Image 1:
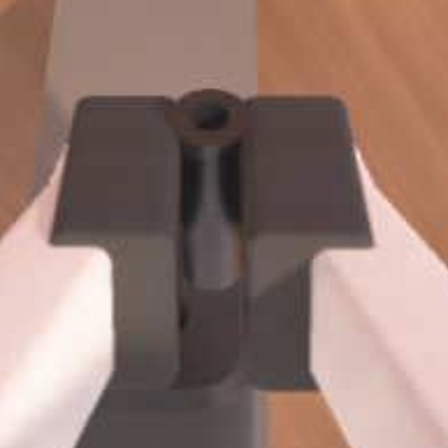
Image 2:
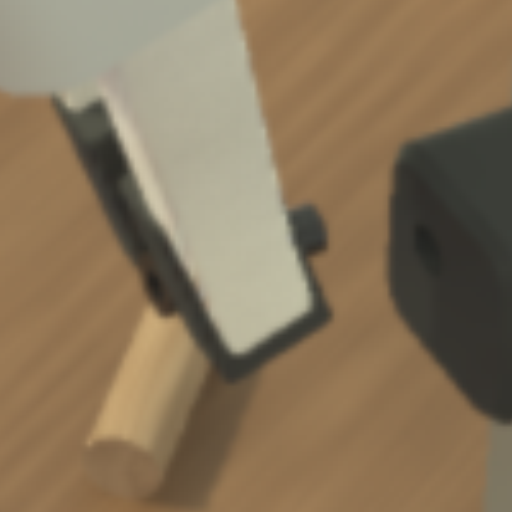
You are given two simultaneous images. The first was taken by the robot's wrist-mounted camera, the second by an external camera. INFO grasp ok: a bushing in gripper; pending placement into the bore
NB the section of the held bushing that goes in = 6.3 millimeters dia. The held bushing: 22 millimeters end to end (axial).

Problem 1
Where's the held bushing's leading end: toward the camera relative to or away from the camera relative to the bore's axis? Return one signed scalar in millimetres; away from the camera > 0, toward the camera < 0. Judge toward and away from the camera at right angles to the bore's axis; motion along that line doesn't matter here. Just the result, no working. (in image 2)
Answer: 1.0

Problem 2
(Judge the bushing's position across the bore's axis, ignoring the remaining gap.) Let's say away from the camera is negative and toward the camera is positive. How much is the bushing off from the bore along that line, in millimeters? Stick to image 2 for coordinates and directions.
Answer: -1.0 mm

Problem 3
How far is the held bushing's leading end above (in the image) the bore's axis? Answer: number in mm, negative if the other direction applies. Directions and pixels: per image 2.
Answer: 7.2

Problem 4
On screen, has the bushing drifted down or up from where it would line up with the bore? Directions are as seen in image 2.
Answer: Up

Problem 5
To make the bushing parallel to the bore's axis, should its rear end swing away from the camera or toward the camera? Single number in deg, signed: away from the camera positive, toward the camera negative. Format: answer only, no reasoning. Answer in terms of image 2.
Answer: -1

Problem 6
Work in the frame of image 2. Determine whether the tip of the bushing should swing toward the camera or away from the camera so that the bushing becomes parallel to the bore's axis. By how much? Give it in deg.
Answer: Away, 1°
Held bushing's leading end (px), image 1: (211, 268)
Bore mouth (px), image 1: (161, 313)
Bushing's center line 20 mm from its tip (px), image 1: (209, 133)
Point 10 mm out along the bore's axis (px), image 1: (158, 254)
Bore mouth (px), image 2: (427, 250)
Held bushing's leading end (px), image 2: (315, 227)
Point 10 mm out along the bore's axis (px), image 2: (356, 275)
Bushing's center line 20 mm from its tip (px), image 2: (171, 279)
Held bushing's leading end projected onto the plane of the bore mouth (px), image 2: (404, 196)
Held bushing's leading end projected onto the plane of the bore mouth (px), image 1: (212, 342)
